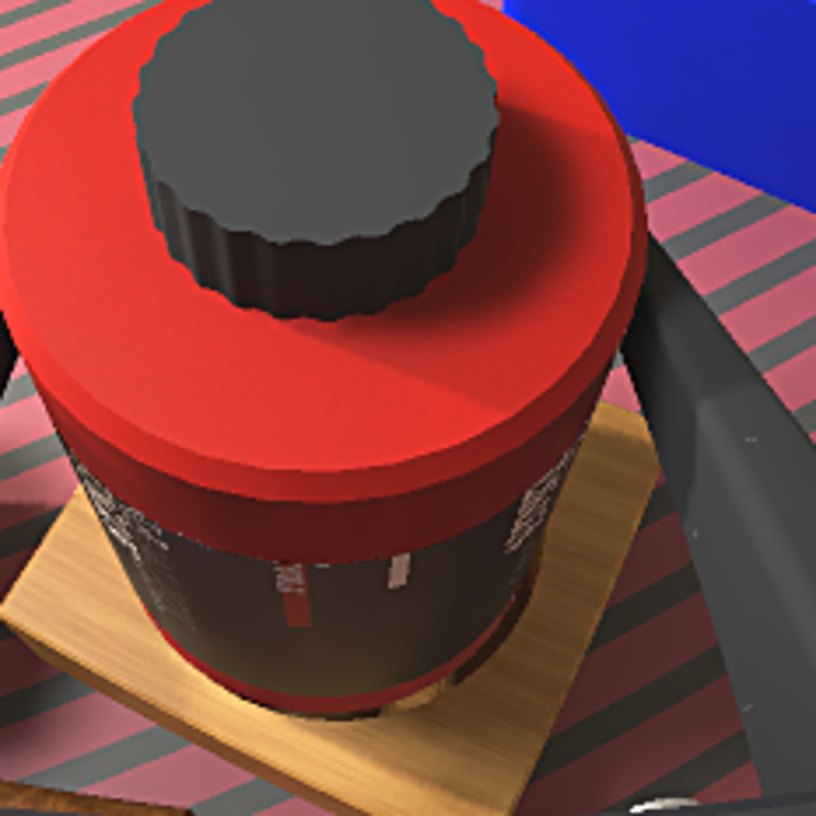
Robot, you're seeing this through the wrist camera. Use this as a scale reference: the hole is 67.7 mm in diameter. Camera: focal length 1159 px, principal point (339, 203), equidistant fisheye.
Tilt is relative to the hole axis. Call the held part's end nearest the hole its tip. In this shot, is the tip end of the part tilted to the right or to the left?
It's tilted to the left.
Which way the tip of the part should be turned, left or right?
It should be turned to the right.
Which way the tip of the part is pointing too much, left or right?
It points too much to the left.
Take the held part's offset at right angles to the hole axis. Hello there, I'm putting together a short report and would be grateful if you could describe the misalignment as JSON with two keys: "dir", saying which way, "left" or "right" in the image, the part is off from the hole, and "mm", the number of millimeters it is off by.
{"dir": "left", "mm": 2}
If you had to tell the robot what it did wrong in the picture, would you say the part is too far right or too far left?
I'd say it's too far left.
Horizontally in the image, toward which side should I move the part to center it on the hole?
The right.
